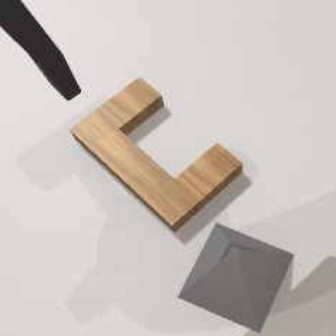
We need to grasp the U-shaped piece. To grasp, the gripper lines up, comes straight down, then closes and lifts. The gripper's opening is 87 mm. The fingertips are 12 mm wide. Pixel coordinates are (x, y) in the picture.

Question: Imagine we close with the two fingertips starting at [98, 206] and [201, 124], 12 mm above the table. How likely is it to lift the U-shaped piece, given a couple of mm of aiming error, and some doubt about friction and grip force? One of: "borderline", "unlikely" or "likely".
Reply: borderline
